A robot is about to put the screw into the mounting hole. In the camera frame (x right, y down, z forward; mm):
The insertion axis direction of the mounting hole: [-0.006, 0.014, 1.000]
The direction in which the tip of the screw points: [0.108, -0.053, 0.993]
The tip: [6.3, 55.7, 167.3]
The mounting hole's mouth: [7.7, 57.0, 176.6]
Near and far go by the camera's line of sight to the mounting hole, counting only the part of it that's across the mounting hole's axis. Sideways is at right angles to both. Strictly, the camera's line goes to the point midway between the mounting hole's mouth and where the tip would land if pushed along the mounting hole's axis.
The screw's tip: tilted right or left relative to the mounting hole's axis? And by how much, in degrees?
right, 7 degrees
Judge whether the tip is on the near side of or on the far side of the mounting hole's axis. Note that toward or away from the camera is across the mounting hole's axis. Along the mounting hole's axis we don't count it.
near side
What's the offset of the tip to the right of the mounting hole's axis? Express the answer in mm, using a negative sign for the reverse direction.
-1.3
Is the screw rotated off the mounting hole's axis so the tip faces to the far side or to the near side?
near side
